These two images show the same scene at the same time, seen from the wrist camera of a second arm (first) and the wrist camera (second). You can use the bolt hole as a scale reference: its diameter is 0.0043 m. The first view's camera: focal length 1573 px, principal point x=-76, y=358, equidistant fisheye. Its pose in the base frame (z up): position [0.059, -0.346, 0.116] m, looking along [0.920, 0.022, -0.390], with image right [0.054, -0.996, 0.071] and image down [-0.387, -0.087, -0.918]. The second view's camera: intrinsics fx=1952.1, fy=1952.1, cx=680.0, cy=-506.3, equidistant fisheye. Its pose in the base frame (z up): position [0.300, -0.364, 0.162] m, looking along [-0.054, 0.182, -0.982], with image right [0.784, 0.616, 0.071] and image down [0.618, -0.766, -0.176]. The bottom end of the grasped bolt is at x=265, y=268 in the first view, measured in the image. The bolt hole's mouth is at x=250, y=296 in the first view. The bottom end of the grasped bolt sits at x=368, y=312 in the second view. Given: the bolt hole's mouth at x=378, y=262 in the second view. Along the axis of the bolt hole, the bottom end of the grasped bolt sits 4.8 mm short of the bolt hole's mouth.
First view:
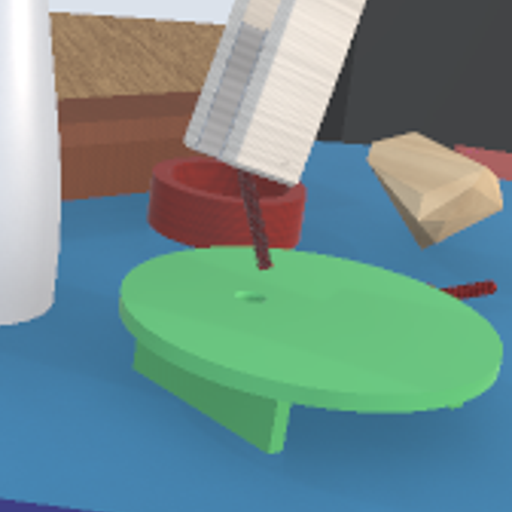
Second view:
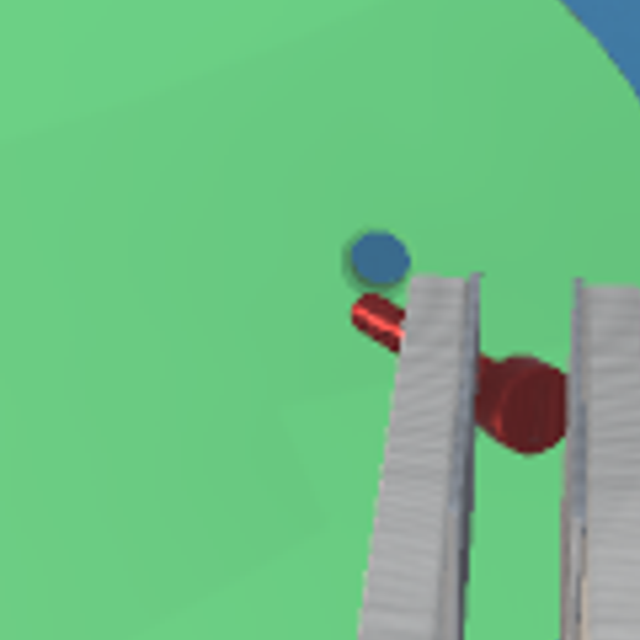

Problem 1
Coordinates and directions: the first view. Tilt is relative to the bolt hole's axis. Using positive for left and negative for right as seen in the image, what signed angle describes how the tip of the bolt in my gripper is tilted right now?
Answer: -21°
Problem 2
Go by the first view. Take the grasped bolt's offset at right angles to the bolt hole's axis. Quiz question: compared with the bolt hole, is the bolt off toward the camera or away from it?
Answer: Away from it
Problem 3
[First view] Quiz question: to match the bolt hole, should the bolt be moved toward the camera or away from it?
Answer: Toward it
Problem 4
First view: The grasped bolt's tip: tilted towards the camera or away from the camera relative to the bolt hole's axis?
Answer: Towards
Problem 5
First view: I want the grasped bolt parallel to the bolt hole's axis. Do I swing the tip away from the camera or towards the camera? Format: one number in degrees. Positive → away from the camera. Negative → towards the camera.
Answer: +24
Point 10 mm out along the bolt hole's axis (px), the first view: x=258, y=241
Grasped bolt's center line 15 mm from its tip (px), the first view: x=247, y=183
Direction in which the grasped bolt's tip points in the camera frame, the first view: [0.19, 0.98, -0.07]
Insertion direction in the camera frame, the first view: [-0.07, 0.92, 0.39]
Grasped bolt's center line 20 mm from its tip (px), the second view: x=517, y=400
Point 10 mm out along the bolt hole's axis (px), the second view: x=366, y=294
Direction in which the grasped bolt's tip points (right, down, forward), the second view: [-0.57, 0.09, 0.82]
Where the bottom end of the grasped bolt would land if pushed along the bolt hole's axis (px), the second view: x=374, y=296
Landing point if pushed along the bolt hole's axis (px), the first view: x=261, y=295
